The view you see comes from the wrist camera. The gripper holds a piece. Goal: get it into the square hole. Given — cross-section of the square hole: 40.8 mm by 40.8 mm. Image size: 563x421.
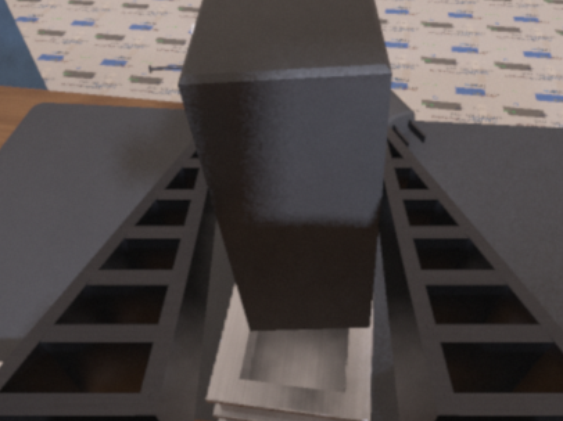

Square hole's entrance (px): [298, 334]
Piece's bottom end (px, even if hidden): [308, 278]
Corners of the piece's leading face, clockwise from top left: [260, 237], [356, 233], [366, 326], [254, 329]
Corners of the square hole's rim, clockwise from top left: [258, 284], [351, 294], [345, 392], [239, 379]
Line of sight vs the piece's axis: 31 degrees
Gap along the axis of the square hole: 39 mm
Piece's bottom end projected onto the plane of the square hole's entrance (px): [309, 328]
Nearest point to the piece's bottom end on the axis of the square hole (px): [296, 284]
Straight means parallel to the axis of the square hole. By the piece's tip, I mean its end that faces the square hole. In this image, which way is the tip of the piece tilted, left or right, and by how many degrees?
Right, 2 degrees
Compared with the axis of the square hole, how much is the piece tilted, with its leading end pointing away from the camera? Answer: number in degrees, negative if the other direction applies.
0
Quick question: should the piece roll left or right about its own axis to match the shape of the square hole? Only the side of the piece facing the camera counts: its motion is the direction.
Left
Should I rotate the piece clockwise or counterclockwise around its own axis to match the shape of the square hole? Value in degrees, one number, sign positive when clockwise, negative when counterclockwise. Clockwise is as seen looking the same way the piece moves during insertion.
8
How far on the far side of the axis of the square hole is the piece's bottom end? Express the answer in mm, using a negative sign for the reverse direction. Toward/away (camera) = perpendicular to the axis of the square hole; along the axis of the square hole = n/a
2
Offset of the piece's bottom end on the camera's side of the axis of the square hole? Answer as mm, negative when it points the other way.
-2
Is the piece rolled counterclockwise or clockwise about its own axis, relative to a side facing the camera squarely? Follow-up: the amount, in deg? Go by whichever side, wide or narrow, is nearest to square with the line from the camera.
Clockwise, 4 degrees
